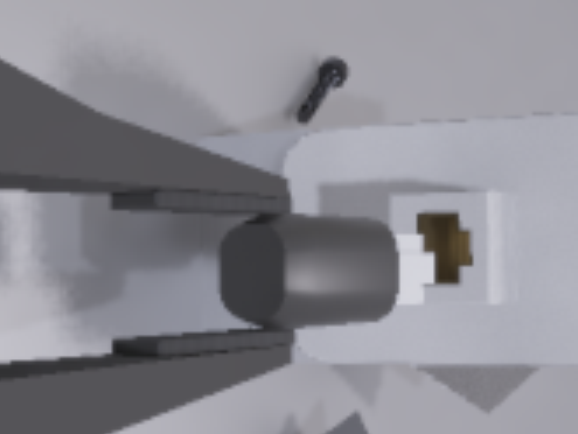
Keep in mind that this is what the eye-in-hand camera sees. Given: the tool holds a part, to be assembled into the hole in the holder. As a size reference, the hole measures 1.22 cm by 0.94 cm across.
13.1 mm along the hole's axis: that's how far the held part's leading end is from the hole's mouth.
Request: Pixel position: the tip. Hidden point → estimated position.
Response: [406, 269]
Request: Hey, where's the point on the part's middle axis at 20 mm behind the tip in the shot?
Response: [345, 270]
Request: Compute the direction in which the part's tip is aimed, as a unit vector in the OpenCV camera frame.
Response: [0.58, -0.02, 0.81]
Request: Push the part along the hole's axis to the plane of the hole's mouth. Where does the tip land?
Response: [433, 268]
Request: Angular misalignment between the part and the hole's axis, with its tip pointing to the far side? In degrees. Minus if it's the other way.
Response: -6
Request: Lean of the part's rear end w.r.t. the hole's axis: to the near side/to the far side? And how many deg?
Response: 6 degrees to the far side
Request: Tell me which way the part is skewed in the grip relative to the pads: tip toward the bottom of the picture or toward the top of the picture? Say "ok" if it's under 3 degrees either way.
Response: ok
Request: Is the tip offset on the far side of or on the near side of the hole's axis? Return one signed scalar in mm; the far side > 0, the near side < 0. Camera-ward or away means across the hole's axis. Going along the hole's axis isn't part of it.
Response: 1.1
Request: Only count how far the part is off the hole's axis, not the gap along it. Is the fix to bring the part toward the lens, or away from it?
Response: Toward the lens, 1.1 mm.
